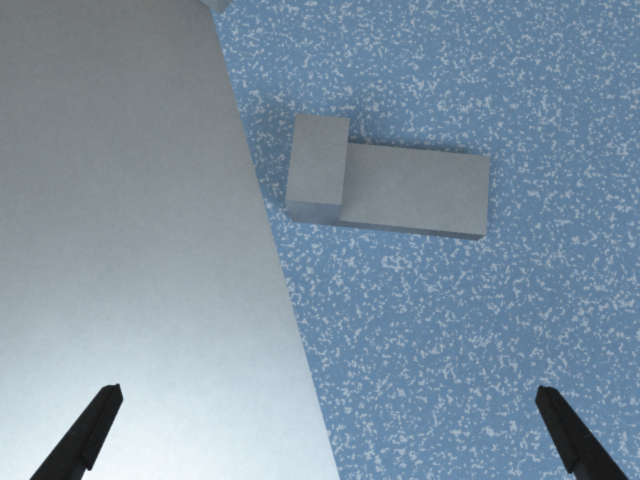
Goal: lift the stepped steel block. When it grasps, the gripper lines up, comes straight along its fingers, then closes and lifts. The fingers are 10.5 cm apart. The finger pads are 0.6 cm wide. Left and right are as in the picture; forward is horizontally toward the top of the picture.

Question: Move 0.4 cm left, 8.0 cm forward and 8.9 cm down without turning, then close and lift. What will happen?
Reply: It's held firmly, and lifts cleanly.

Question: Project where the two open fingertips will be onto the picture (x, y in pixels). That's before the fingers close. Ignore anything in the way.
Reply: (202, 187) and (434, 187)

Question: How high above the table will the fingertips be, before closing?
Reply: 2.4 cm

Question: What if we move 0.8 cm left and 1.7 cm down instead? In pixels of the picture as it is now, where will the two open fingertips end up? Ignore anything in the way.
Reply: (117, 385) and (484, 386)

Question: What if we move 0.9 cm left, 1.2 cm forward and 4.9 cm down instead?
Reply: (151, 341) and (451, 342)

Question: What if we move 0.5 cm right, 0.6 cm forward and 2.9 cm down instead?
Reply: (177, 361) and (515, 362)

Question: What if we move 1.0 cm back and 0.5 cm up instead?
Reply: (111, 435) and (547, 438)

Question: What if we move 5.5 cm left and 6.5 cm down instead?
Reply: (44, 373) and (321, 374)

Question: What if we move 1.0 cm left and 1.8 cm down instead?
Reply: (112, 384) and (475, 386)

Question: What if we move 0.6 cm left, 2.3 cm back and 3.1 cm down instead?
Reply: (136, 459) and (480, 461)
